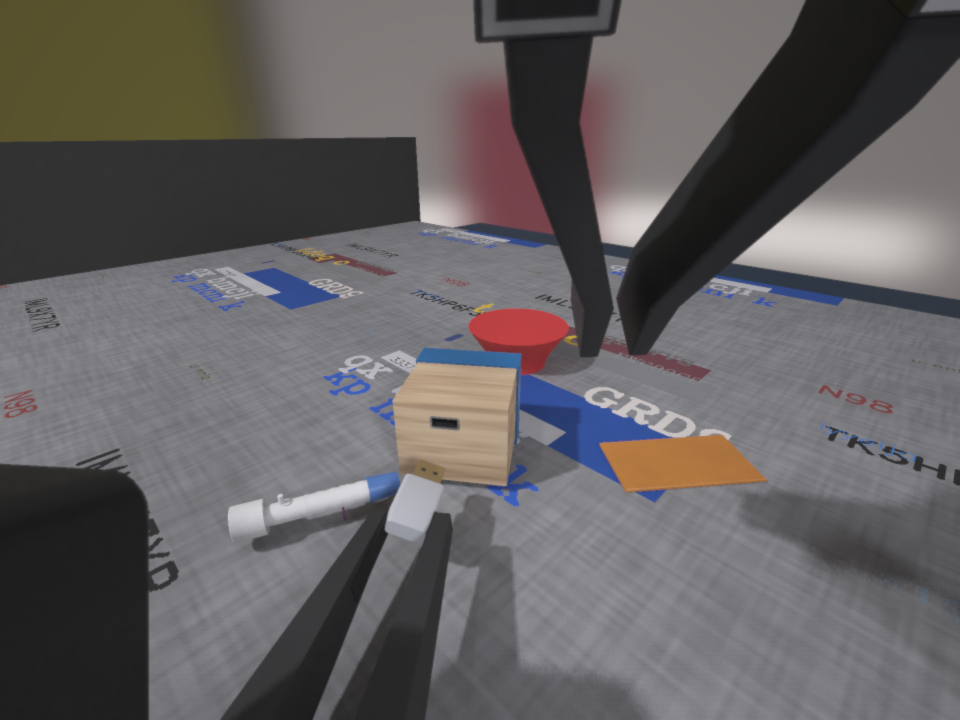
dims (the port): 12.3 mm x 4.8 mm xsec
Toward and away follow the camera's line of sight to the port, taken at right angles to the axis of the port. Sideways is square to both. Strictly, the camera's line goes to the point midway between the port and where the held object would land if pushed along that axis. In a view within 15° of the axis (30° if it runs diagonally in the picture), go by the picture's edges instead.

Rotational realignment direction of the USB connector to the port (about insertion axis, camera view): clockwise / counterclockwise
counterclockwise

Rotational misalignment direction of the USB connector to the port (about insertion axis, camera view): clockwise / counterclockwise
clockwise

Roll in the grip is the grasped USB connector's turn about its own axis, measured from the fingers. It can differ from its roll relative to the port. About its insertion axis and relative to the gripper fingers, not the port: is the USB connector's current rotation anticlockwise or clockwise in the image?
clockwise

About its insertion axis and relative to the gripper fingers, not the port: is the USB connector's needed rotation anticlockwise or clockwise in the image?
anticlockwise

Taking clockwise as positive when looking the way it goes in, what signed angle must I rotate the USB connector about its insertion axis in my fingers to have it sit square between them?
-21°

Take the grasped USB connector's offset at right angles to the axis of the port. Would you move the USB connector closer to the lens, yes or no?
Yes

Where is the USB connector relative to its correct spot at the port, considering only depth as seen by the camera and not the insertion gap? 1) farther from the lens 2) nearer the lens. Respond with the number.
1
